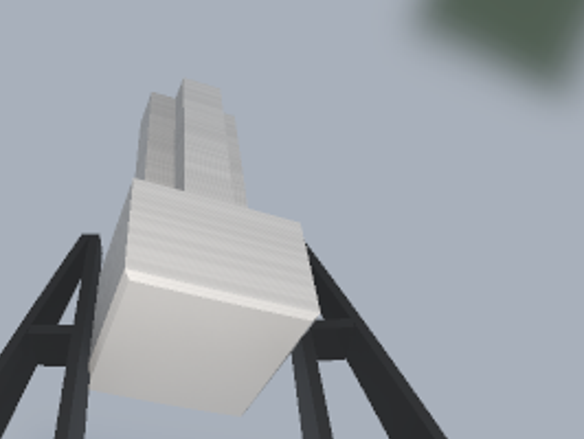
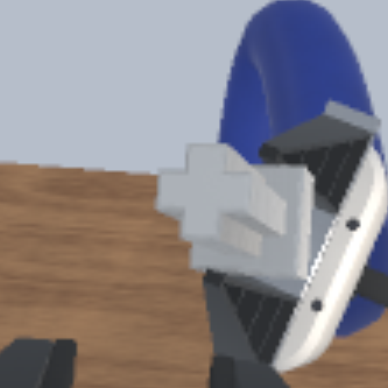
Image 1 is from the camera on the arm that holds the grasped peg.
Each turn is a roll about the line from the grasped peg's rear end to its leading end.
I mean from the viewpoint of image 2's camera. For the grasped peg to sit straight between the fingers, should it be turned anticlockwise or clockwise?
Clockwise
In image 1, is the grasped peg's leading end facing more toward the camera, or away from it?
Away
